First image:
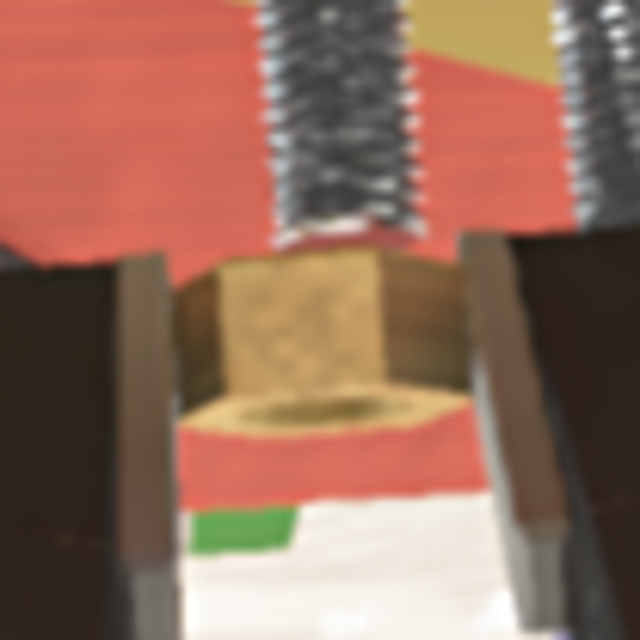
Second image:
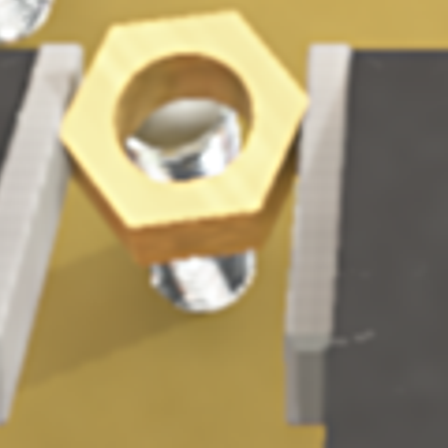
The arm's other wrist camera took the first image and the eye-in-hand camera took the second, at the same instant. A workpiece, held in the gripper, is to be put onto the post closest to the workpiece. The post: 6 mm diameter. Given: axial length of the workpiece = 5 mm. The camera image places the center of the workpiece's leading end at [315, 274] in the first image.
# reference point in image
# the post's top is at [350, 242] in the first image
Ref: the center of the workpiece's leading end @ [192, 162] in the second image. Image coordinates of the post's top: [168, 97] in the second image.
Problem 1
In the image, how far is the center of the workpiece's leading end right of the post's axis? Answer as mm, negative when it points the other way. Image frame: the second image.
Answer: 0.5

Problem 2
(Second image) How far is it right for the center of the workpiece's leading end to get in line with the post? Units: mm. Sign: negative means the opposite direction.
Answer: -0.5

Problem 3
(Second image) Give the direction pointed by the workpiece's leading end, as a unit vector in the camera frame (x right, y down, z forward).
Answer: [-0.01, 0.54, 0.84]

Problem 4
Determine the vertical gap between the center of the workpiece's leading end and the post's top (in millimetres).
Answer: 2.0

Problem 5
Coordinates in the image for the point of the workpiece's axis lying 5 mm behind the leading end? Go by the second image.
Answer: [184, 117]

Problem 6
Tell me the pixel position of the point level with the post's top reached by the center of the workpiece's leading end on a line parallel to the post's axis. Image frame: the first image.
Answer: [311, 222]

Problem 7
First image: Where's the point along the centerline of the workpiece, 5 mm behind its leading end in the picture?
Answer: [324, 409]

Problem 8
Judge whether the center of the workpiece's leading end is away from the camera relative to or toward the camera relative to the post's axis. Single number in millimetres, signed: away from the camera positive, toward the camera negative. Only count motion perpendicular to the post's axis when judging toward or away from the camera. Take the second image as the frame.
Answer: -4.4

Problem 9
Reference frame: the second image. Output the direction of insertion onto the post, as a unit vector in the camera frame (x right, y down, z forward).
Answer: [0.00, 0.54, 0.84]

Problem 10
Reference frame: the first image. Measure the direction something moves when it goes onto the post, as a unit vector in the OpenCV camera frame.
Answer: [-0.07, -0.97, 0.24]

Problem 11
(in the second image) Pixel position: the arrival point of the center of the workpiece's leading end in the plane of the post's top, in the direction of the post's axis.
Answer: [195, 179]

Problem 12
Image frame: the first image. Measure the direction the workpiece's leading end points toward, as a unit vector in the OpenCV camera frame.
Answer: [-0.07, -0.97, 0.23]

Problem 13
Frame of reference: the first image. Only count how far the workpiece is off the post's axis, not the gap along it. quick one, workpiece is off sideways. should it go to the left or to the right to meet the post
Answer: to the right

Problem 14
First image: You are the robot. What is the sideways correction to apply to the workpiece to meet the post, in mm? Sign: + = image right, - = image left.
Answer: +1.4 mm
